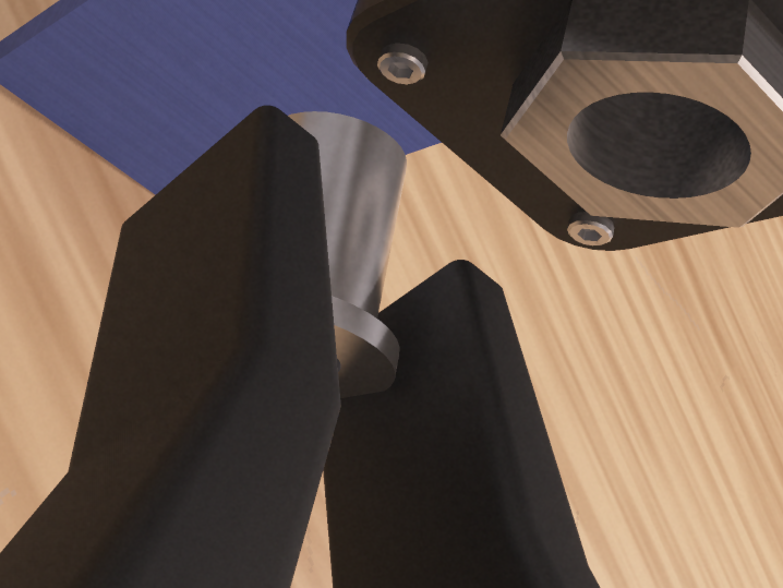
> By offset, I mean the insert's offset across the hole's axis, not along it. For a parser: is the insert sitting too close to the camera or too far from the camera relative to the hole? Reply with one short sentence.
It is too far from the camera.
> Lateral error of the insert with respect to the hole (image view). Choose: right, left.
Left
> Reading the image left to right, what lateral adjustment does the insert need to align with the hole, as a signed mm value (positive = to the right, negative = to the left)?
+23 mm
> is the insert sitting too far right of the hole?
no
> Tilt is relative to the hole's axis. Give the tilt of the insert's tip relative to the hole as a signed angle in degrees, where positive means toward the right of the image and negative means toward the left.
-5°
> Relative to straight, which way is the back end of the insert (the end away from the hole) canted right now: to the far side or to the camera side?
Far side
